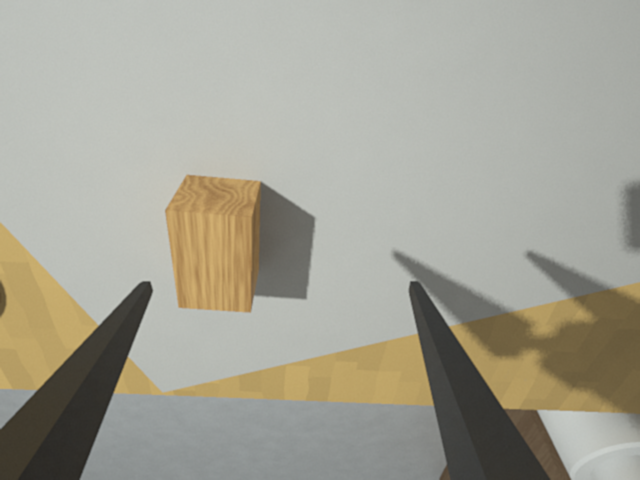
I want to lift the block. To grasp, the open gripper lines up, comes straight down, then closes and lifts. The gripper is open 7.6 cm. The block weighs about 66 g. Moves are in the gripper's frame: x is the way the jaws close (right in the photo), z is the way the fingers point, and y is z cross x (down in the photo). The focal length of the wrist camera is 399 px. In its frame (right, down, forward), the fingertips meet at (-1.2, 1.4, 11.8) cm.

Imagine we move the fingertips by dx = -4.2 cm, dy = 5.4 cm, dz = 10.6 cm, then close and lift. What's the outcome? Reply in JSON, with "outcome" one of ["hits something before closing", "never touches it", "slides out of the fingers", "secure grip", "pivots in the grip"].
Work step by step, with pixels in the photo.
Open fingertips: (162, 235) and (291, 235)
Their height above the table: 1.3 cm
Way in: clear.
The fingers overlap it by 2.7 cm from their tips.
Width at the pads: 4.2 cm
Once gripped, the pads press on it about 5° from head-on.
Weight: about 66 g
Center of mass: (219, 244), 0.2 cm horizontally from the middle of where it's gripped
The pads can hold that.
Answer: {"outcome": "secure grip"}

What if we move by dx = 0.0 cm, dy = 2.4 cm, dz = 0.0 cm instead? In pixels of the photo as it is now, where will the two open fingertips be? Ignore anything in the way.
(168, 340) and (399, 340)

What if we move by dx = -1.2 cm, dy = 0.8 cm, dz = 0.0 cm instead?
(117, 304) and (366, 304)
